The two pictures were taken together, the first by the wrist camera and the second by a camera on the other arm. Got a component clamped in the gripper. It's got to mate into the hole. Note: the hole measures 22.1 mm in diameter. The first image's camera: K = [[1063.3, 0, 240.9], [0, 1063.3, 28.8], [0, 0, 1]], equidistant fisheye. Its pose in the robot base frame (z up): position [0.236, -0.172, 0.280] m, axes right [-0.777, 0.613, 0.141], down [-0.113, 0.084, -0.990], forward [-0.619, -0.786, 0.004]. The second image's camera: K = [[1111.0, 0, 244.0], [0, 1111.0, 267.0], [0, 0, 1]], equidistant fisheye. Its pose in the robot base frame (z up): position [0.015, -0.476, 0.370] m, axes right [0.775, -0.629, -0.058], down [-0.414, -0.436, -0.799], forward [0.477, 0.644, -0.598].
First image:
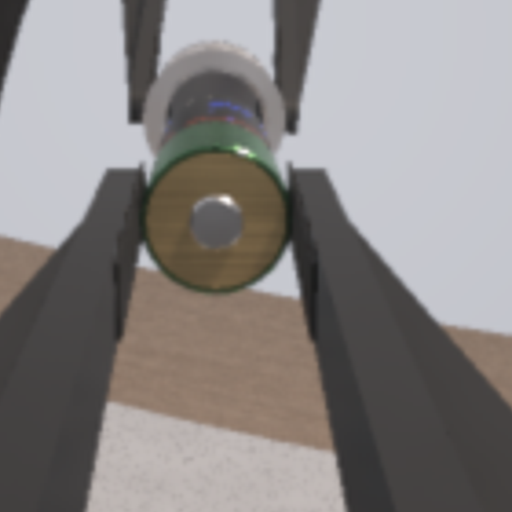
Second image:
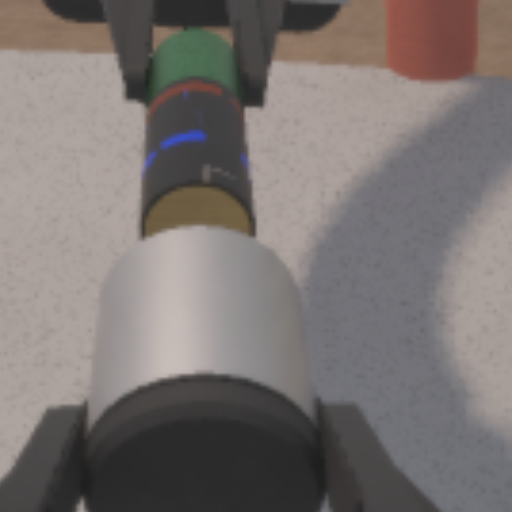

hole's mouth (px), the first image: [214, 120]
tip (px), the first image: [214, 146]
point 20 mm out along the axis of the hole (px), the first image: [214, 132]
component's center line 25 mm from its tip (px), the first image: [214, 166]
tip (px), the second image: [197, 232]
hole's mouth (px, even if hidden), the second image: [199, 311]
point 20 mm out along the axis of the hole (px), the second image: [197, 242]
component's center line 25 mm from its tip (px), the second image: [196, 163]
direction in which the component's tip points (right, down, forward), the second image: [0.05, 0.57, -0.82]
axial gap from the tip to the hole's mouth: 26.4 mm
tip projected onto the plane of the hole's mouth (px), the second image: [199, 321]
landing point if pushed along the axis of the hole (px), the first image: [213, 129]
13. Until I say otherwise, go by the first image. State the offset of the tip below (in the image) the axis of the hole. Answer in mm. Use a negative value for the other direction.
2.0
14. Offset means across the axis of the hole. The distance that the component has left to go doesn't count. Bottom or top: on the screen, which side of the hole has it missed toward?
bottom
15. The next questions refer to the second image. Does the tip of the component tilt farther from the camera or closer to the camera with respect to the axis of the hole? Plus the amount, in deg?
0°
